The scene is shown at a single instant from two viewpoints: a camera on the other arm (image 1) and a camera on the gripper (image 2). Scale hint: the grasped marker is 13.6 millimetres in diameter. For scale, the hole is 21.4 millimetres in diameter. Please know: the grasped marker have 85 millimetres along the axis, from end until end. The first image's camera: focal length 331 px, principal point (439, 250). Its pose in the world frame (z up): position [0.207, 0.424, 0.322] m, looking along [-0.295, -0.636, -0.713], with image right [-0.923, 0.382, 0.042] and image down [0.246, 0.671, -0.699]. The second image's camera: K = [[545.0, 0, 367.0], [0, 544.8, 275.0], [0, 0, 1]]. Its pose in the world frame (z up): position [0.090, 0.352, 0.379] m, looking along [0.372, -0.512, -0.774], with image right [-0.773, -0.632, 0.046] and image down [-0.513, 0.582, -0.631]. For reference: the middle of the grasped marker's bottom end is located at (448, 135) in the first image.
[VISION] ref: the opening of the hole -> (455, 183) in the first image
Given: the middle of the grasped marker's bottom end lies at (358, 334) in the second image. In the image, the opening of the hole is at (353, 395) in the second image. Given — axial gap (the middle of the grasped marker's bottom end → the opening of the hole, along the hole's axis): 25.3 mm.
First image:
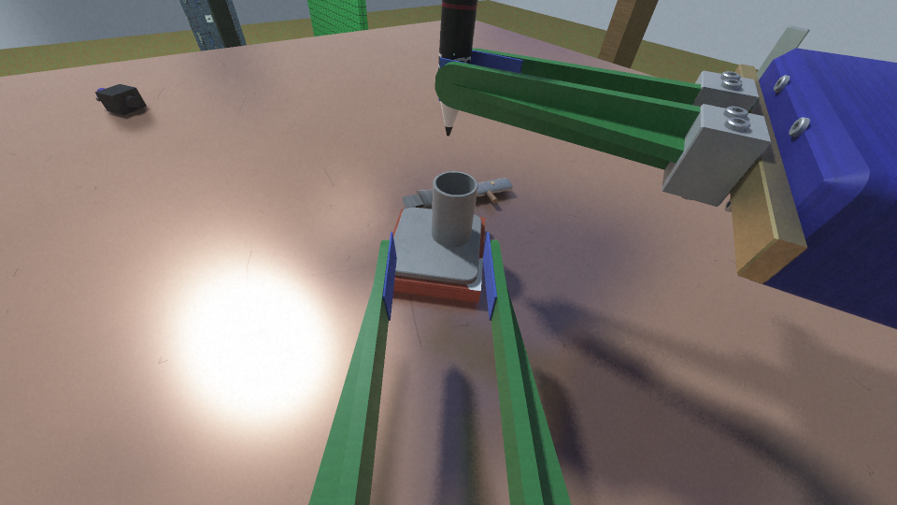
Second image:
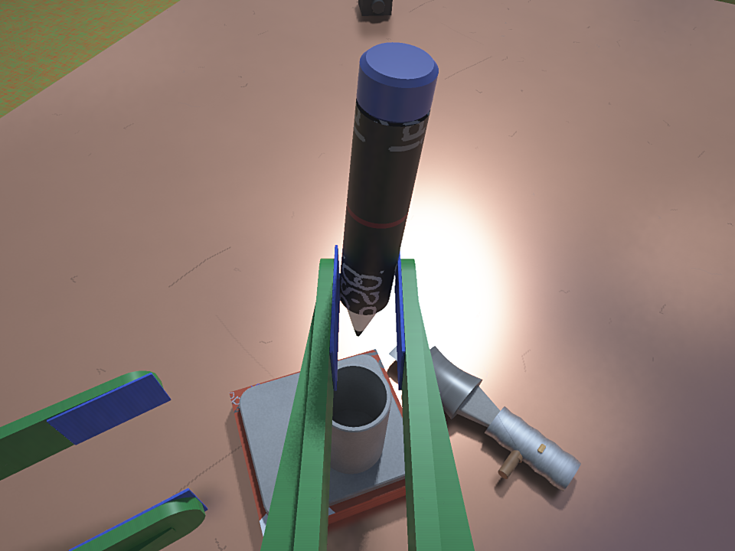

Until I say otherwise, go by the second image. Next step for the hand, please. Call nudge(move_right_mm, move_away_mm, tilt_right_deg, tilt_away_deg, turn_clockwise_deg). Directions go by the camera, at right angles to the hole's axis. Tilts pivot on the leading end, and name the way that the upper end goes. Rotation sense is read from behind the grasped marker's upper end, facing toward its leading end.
nudge(-0.3, -6.5, -3, 0, 0)
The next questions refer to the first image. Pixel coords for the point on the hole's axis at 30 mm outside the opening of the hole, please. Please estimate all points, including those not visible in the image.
(460, 130)
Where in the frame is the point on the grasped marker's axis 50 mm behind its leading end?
(458, 11)
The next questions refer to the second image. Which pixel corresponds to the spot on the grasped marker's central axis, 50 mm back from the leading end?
(377, 210)
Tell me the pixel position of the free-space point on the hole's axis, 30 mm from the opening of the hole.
(356, 345)
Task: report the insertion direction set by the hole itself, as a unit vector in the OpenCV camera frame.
[-0.05, 0.63, 0.77]
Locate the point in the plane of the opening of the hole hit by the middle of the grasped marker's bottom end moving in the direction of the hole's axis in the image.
(355, 377)
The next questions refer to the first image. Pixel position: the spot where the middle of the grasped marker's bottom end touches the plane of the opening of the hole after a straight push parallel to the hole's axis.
(445, 179)
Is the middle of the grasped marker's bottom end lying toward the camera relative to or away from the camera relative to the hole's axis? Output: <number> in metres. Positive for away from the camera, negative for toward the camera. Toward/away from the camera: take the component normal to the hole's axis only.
0.0032
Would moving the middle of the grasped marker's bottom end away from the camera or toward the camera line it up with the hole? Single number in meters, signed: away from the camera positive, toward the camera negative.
-0.0032
